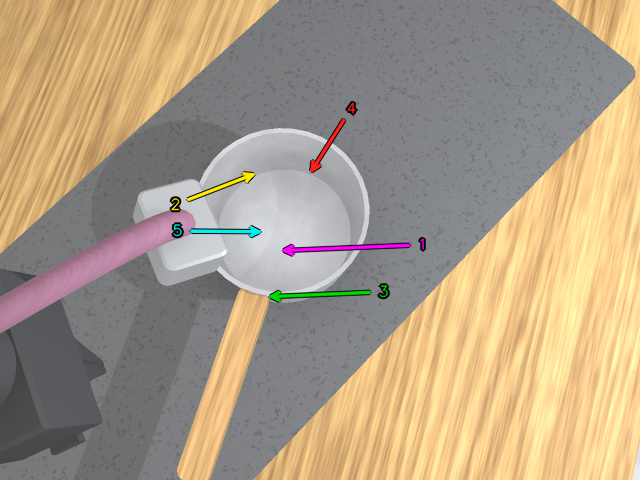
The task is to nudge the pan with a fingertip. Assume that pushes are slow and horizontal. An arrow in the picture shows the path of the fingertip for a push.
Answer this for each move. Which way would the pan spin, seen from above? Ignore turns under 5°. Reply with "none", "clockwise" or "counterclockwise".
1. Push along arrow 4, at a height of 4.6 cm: none
